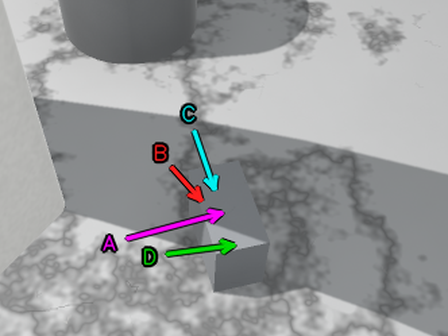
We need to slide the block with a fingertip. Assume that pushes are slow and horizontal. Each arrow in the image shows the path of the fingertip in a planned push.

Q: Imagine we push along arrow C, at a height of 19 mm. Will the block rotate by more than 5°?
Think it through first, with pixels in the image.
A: The push goes from (194, 131) to (214, 188).
In the image, it goes mostly down.
The center of mass is at (226, 226).
The push's line passes through the center of mass.
Pushing down, through the center of mass, slides it with almost no turn.
Answer: No.
